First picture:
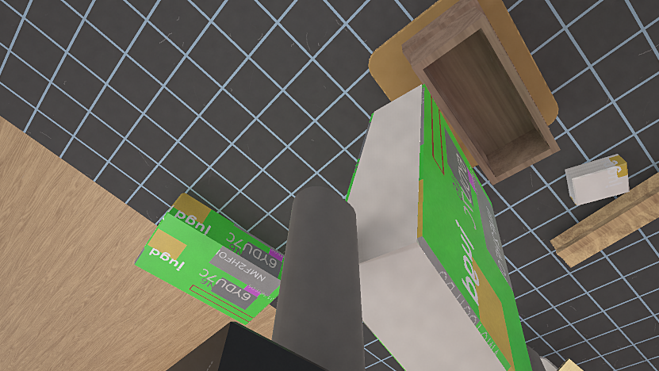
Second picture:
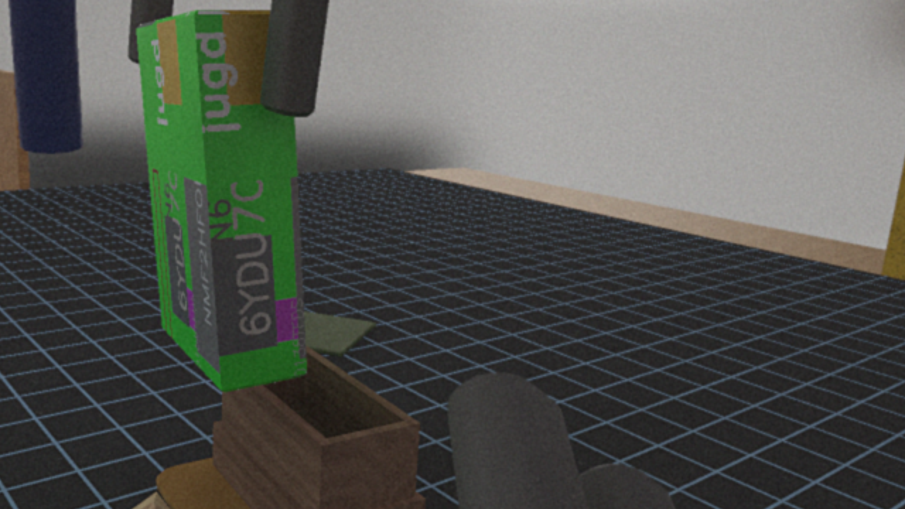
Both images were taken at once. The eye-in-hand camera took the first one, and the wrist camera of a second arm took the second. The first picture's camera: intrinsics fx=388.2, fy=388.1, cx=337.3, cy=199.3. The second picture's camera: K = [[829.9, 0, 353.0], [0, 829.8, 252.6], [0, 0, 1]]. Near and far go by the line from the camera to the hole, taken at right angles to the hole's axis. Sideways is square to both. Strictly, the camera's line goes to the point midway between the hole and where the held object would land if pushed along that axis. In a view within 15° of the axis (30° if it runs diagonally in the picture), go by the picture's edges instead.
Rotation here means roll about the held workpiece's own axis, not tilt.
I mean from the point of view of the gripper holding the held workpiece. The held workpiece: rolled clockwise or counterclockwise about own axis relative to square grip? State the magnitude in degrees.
10.2° clockwise
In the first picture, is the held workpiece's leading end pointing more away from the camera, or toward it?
Away
